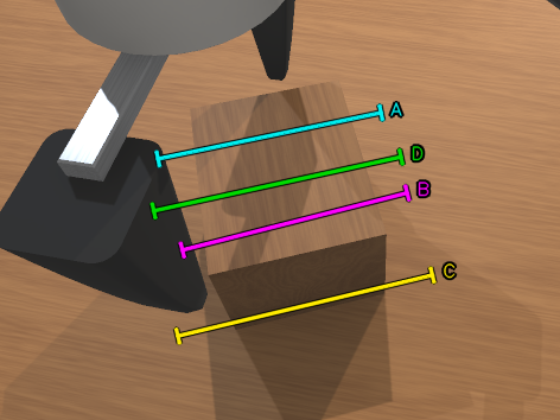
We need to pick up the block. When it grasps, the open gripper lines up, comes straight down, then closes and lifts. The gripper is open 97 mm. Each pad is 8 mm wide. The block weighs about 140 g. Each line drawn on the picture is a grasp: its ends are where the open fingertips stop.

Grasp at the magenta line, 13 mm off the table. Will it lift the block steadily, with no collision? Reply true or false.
true
